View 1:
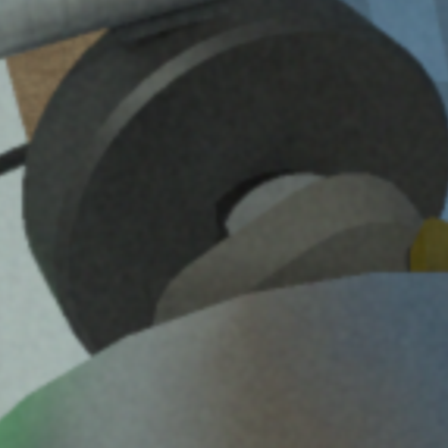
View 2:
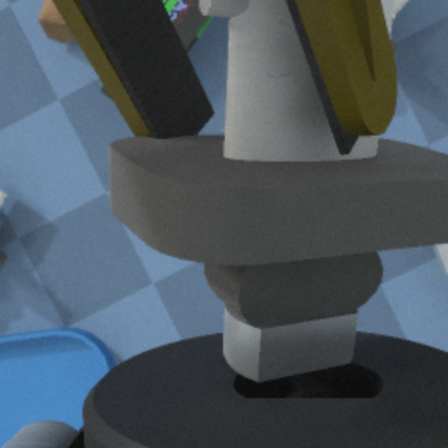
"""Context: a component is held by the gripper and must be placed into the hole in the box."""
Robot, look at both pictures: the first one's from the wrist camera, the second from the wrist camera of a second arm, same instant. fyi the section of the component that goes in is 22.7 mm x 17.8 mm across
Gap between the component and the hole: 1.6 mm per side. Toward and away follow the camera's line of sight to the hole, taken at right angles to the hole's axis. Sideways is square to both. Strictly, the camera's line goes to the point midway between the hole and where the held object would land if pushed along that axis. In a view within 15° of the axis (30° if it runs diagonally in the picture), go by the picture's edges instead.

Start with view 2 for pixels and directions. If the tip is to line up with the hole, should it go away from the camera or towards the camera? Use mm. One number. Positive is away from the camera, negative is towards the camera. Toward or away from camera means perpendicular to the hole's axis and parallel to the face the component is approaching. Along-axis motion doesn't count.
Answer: -2.4
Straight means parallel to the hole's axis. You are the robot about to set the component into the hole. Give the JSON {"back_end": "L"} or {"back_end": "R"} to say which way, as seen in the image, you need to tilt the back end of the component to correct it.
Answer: {"back_end": "L"}
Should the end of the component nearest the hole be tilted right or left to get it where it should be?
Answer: right
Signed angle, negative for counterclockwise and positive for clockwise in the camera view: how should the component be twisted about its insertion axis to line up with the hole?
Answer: 31°
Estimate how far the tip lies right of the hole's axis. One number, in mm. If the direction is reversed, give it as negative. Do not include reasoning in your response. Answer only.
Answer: -3.6
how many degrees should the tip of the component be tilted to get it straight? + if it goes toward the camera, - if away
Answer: +9°
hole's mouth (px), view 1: [265, 240]
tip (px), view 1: [288, 229]
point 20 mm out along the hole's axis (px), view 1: [323, 310]
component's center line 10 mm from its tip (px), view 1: [308, 270]
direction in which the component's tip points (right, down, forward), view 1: [-0.36, -0.68, 0.64]
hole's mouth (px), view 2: [308, 381]
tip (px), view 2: [287, 356]
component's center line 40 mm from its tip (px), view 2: [306, 125]
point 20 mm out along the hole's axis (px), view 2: [308, 266]
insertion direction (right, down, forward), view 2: [0.00, 0.98, 0.20]
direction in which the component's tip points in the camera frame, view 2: [-0.08, 0.94, 0.34]
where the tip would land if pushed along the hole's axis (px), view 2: [287, 376]
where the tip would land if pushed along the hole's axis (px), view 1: [278, 218]
